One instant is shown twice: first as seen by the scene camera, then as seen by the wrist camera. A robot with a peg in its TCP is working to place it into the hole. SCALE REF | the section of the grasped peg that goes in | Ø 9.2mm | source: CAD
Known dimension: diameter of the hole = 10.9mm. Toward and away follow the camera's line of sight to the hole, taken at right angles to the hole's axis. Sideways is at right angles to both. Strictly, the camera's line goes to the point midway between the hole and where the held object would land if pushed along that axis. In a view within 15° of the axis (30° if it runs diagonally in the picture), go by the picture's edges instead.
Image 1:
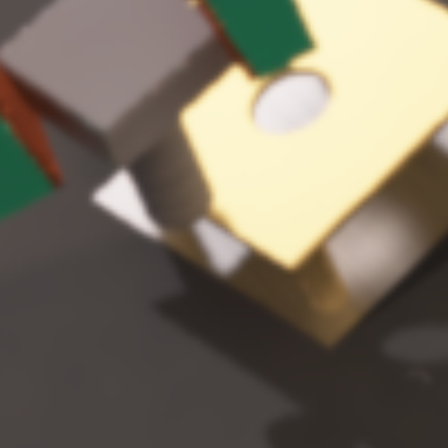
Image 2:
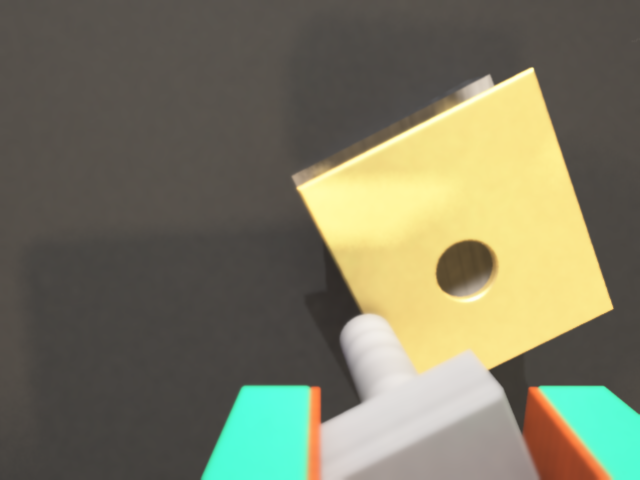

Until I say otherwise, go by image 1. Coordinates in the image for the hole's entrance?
(290,100)
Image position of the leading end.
(180,204)
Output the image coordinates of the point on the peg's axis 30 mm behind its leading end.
(115,57)
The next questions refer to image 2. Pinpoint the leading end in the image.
(365,336)
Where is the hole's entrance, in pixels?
(466,271)
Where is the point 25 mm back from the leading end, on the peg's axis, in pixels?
(416,445)
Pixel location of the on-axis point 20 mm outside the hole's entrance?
(527,319)
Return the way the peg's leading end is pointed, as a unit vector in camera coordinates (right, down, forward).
[-0.16, -0.33, 0.93]
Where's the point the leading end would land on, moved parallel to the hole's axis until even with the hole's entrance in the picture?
(363,331)
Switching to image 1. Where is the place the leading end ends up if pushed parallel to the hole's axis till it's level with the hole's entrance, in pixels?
(185,213)
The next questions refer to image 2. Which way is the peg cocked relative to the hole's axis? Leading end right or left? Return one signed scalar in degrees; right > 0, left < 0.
-4
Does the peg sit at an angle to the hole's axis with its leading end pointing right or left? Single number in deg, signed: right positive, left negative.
-4
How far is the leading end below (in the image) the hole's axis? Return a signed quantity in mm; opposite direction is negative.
10.7
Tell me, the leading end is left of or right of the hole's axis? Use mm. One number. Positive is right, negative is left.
-17.9
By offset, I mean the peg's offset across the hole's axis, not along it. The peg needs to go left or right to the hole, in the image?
Right
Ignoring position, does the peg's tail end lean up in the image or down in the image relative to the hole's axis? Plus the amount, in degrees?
Down, 5 degrees
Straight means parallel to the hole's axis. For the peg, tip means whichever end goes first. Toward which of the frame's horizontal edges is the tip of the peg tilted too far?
Toward the top edge
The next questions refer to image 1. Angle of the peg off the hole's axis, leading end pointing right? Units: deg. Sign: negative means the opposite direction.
-4
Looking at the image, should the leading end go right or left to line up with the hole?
Right
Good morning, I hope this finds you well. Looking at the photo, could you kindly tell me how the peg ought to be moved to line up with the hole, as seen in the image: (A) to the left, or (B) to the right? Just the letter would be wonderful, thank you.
B
